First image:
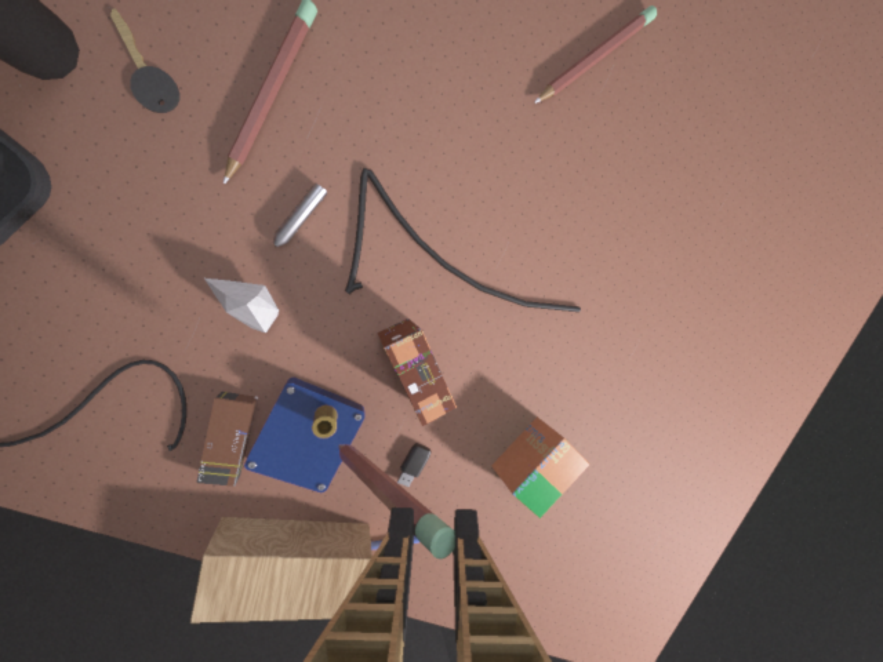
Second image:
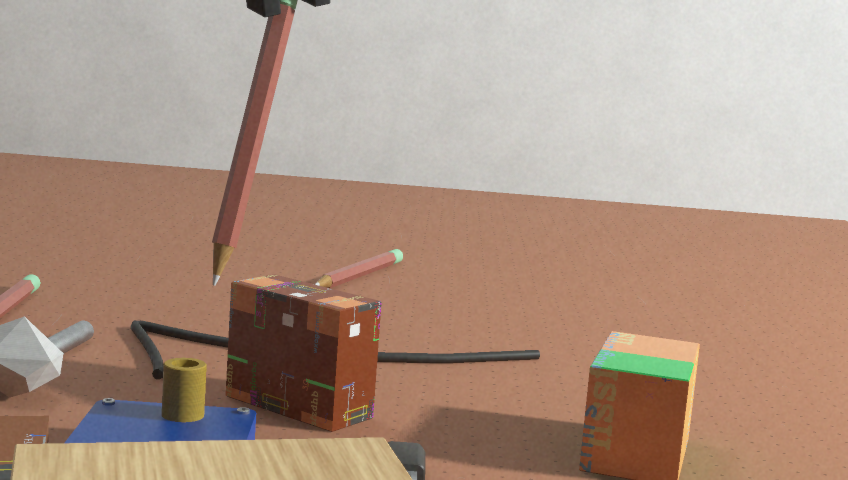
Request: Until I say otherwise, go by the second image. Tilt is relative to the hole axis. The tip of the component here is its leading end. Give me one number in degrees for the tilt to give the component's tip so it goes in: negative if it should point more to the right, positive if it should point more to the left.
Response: -11°
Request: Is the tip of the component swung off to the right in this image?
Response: No.
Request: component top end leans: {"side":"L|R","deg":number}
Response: {"side":"R","deg":11}
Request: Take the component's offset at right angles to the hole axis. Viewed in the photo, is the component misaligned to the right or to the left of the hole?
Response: Right
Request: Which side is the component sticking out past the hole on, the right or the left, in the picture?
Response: right
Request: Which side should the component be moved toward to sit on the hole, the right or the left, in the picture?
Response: left
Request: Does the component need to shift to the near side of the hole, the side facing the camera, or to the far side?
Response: near
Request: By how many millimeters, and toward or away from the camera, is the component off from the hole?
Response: 4.7 mm away from the camera.
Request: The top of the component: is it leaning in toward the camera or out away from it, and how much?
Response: Out away from the camera, 16 degrees
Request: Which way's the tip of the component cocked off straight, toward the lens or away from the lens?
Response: Toward
